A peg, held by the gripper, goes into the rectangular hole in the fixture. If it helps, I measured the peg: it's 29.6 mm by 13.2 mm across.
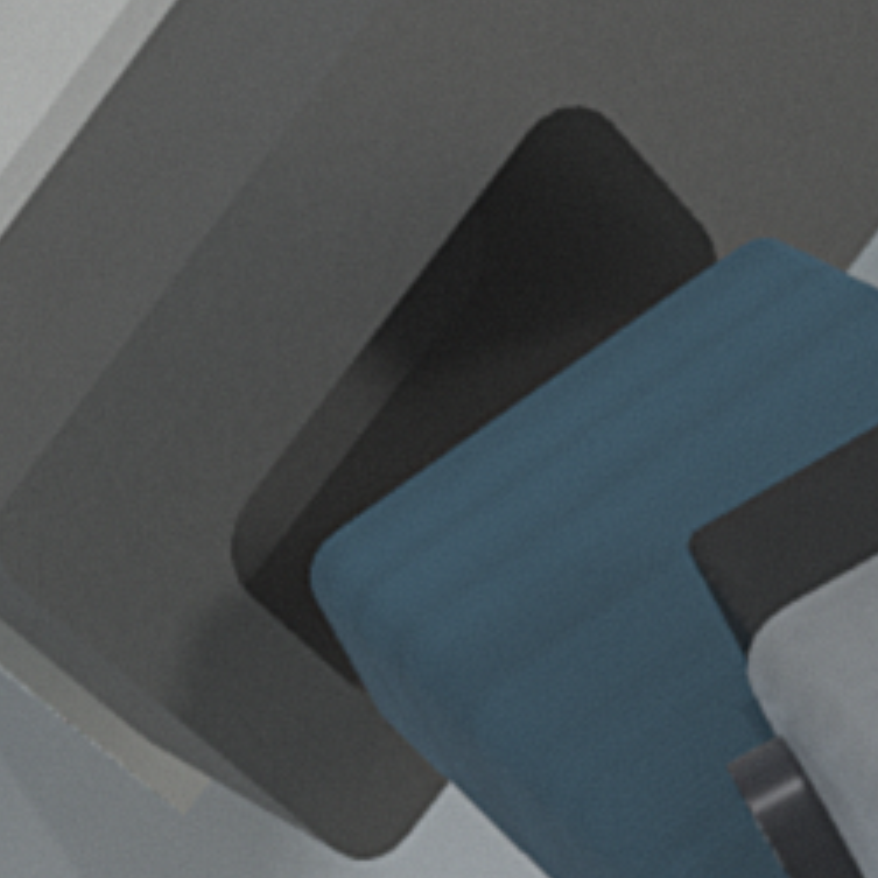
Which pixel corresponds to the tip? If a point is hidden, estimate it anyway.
(575, 486)
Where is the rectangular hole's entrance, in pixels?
(478, 409)
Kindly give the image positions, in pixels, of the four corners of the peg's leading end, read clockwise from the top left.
(305, 558), (767, 231), (835, 417), (397, 724)
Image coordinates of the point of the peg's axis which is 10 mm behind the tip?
(674, 556)
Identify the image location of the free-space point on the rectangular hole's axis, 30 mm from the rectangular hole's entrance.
(808, 486)
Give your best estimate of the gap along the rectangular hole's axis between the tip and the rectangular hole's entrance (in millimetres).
12.3
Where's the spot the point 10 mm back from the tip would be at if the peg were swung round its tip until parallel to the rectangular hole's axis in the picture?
(686, 516)
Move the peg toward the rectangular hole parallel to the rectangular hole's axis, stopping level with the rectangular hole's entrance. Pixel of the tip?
(457, 455)
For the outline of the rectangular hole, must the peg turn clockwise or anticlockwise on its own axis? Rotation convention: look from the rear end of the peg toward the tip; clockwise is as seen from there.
Anticlockwise
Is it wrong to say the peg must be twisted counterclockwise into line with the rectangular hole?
No
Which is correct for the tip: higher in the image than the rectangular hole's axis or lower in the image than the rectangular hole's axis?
Lower
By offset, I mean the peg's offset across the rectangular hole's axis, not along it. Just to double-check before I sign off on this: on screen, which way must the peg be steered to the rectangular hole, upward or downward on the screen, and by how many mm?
Upward, 2.7 mm
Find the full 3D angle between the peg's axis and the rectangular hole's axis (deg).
12
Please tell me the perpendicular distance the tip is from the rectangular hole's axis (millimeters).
2.7
